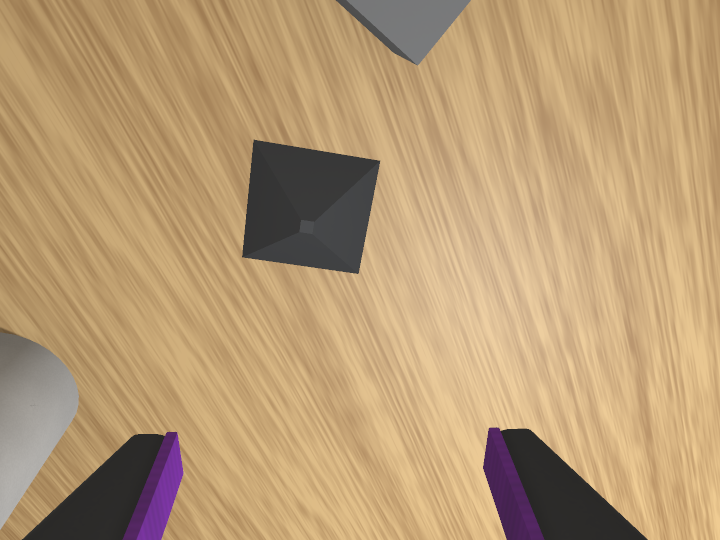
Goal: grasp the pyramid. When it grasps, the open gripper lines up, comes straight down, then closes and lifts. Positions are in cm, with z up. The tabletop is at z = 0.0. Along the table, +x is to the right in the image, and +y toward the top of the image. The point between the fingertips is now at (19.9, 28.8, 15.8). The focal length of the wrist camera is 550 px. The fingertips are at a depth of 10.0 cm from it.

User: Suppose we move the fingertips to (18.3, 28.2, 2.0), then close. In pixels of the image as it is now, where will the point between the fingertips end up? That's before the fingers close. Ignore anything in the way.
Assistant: (295, 225)

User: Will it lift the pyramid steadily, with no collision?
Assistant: No.

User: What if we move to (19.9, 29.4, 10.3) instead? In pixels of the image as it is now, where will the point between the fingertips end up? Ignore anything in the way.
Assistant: (334, 284)
